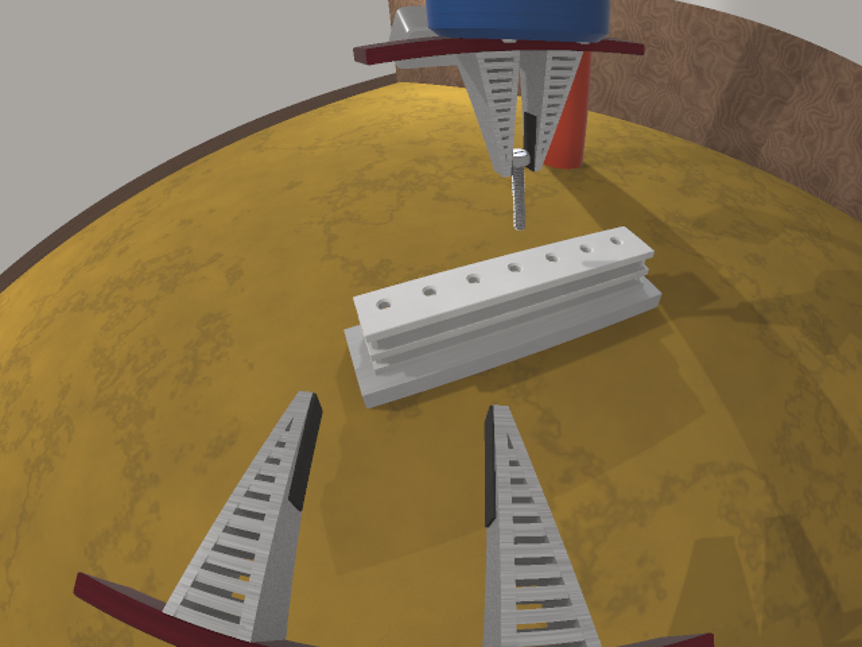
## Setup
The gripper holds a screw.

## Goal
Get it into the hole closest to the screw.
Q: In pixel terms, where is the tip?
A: (519, 227)
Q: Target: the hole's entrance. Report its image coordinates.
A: (515, 267)
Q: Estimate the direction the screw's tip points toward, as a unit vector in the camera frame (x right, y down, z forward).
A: [0.14, 0.72, 0.68]
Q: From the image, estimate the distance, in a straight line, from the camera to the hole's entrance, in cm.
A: 22.0 cm
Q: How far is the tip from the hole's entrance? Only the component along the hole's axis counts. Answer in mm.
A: 24.2 mm
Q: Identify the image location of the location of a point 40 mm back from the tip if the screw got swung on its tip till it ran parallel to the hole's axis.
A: (523, 154)
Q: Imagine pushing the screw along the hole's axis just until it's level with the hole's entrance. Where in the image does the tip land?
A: (516, 265)
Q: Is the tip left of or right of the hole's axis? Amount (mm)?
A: Right, 0.8 mm
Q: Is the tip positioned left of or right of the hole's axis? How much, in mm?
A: Right, 0.8 mm
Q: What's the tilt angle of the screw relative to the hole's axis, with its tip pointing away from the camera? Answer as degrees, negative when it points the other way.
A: -1
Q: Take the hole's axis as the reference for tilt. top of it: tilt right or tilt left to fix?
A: right
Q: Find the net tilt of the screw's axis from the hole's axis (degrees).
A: 4 degrees
